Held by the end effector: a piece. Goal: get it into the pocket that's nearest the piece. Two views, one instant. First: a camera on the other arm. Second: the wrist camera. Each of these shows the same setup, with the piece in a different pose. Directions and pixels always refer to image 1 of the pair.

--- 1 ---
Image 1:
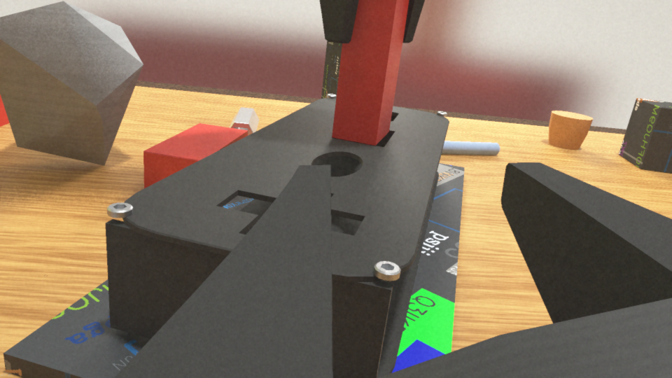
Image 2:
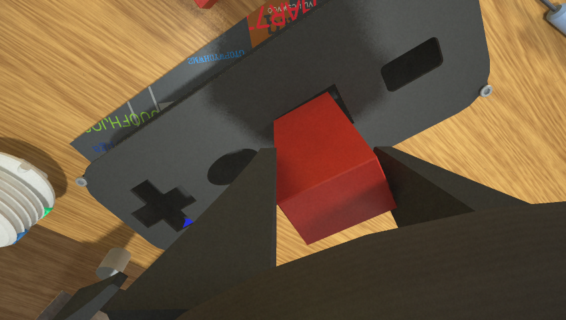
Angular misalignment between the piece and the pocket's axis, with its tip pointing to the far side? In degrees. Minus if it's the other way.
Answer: 0

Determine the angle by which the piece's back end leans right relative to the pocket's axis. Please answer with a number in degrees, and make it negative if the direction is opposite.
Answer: 0

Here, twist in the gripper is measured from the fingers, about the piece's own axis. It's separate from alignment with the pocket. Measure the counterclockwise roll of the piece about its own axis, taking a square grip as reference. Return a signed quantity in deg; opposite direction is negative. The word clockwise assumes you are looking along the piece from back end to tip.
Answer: 29

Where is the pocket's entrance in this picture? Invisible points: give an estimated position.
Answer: (365, 134)

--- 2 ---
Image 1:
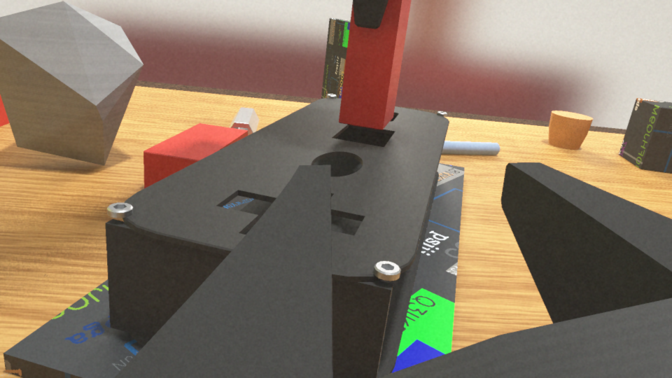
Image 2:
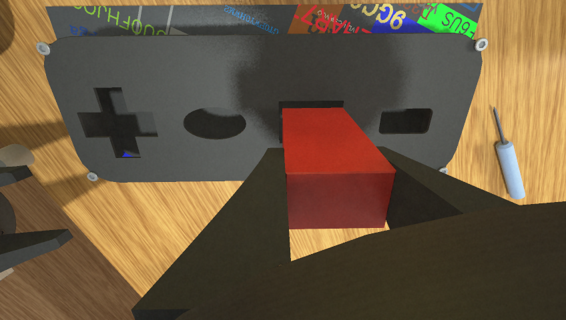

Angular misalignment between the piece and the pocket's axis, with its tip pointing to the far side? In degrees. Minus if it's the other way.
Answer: 0

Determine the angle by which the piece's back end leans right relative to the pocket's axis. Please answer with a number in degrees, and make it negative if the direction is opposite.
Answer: 0

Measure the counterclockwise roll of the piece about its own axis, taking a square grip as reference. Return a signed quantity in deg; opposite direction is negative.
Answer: 0

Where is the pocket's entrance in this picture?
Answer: (365, 134)
